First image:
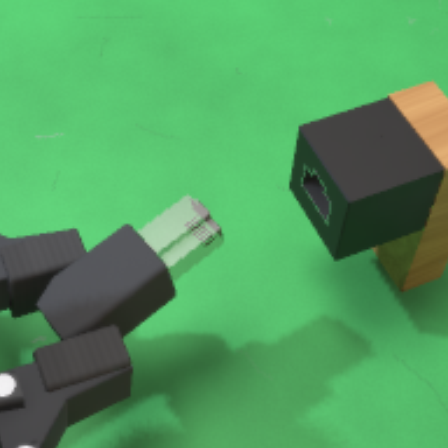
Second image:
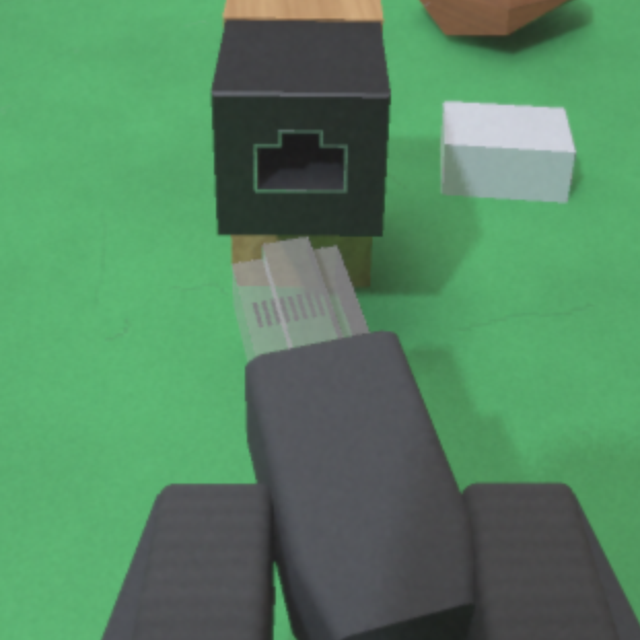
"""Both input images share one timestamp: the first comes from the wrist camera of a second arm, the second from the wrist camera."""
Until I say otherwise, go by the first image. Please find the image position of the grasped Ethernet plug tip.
(206, 217)

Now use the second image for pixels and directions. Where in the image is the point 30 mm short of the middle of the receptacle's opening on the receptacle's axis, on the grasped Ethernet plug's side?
(296, 314)

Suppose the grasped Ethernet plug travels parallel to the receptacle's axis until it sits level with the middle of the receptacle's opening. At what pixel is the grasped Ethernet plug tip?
(290, 148)

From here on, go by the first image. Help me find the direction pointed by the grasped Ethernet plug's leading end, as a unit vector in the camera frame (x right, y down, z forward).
[0.78, -0.56, 0.26]

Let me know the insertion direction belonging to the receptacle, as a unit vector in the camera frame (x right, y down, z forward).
[0.93, -0.28, 0.25]

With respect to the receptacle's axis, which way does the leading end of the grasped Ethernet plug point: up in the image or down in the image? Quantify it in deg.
Up, 18°

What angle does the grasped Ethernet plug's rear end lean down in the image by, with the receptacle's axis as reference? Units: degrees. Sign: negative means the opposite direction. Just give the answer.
18

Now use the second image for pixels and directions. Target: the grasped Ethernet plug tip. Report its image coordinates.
(284, 273)

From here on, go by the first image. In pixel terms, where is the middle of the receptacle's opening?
(316, 194)

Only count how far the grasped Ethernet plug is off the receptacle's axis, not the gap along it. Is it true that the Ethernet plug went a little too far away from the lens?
No

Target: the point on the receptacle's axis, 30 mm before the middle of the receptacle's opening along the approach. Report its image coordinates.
(196, 235)

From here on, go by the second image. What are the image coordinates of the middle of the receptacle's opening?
(300, 168)

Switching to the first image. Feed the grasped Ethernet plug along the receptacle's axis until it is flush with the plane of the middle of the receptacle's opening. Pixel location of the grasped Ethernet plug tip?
(315, 181)

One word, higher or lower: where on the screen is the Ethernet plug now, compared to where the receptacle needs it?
higher

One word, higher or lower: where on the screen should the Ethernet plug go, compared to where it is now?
lower

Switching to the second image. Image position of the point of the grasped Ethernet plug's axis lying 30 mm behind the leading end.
(363, 526)
